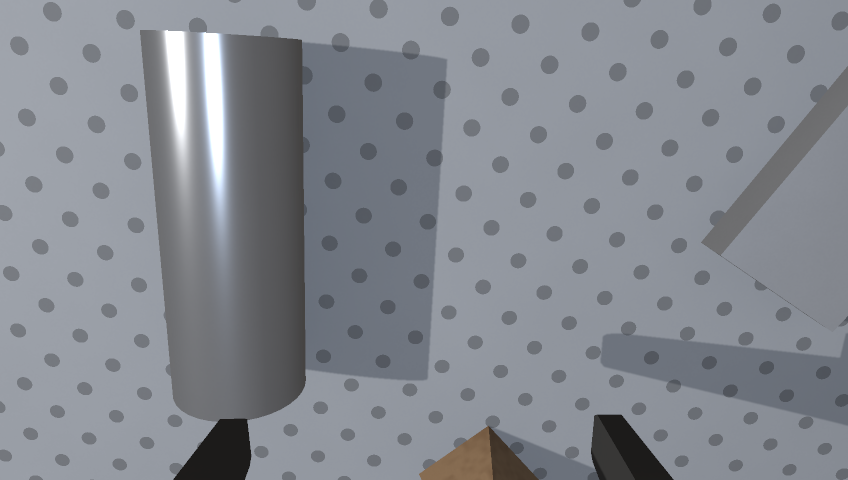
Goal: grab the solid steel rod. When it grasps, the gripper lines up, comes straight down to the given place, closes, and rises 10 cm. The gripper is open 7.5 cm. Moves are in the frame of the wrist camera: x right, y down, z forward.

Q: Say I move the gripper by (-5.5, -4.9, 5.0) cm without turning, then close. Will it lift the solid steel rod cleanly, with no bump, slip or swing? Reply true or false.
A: true

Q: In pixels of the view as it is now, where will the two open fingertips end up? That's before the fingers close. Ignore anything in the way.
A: (117, 220) and (364, 218)
